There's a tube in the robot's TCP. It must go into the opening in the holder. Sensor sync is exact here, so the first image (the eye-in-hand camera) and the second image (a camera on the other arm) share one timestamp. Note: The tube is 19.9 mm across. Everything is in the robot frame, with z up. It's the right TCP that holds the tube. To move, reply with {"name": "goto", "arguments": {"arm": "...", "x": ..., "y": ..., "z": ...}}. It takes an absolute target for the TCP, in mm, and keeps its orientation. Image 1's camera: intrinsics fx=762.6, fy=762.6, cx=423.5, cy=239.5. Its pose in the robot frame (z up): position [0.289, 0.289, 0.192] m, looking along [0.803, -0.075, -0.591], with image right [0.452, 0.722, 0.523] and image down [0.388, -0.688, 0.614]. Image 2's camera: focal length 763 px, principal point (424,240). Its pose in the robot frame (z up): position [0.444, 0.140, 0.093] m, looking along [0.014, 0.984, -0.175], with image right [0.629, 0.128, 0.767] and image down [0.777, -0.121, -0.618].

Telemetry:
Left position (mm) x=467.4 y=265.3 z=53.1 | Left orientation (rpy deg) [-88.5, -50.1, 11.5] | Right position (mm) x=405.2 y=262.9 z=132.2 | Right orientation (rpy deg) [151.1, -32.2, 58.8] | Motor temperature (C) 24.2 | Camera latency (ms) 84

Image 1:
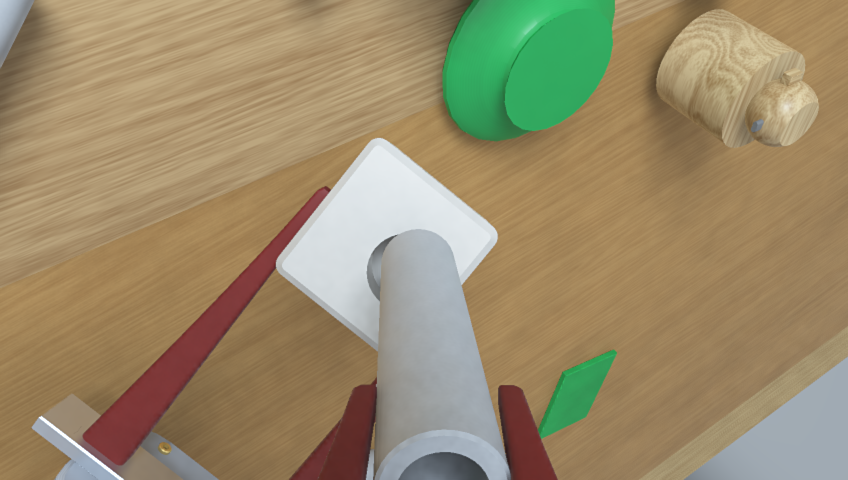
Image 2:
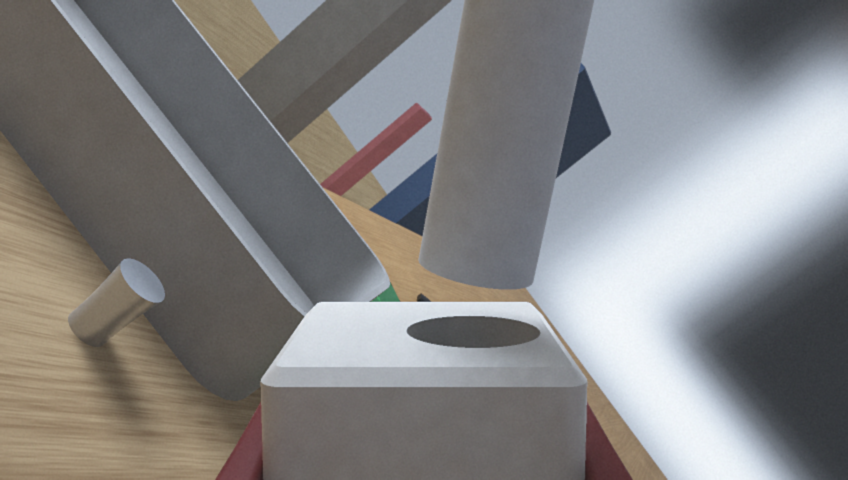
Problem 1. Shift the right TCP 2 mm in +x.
{"name": "goto", "arguments": {"arm": "right", "x": 407.2, "y": 262.9, "z": 132.2}}
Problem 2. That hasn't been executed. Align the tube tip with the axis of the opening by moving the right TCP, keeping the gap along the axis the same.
{"name": "goto", "arguments": {"arm": "right", "x": 405.2, "y": 257.8, "z": 132.2}}
